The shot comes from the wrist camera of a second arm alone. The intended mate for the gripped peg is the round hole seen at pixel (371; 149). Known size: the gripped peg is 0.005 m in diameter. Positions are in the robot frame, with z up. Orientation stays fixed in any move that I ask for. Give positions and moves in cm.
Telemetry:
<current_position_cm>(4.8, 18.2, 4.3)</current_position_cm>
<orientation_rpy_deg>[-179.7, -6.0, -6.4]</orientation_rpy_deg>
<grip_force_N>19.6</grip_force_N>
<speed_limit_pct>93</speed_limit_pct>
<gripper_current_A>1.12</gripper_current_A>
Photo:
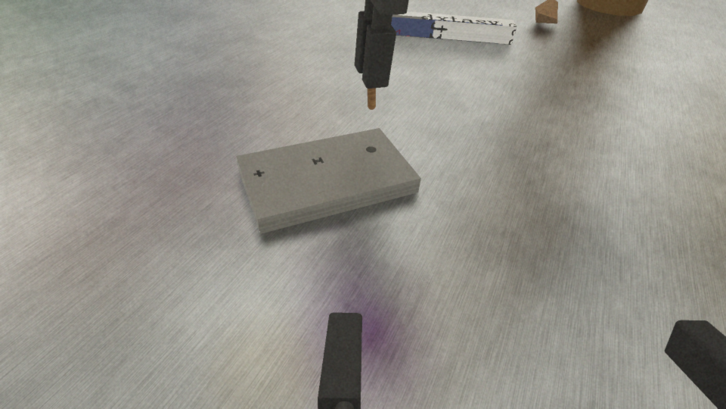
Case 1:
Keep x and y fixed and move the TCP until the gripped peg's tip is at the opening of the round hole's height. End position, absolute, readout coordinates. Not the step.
(4.8, 18.2, 3.1)
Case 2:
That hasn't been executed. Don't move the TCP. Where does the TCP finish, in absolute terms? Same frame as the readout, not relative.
(4.8, 18.2, 4.3)
